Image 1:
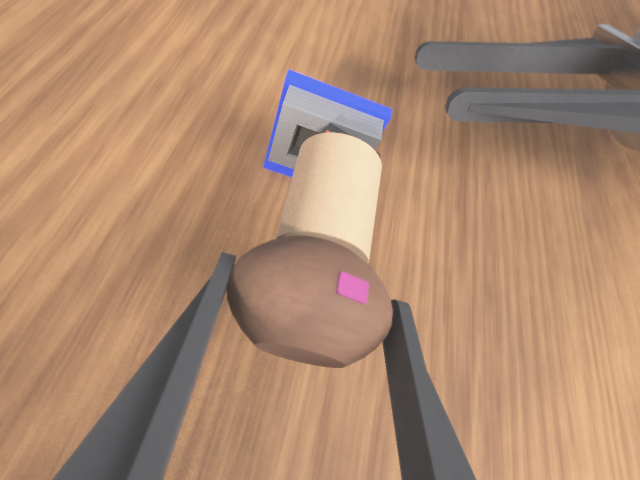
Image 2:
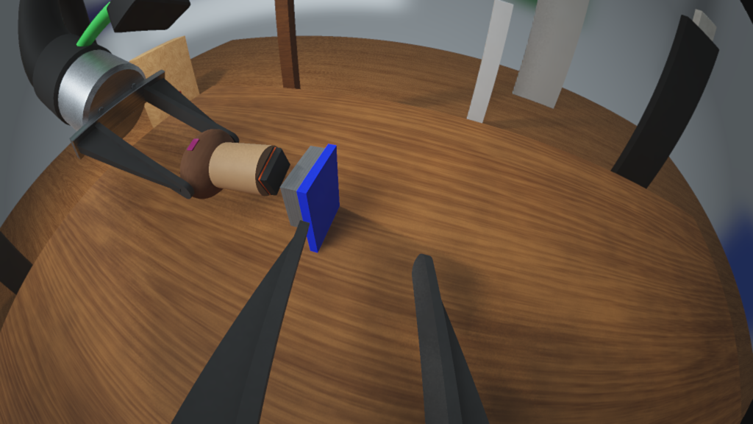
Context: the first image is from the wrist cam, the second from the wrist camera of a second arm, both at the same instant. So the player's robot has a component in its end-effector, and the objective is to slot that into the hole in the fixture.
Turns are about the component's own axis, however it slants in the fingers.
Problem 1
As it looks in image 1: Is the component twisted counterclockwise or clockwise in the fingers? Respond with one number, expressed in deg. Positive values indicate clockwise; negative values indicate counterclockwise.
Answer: 16
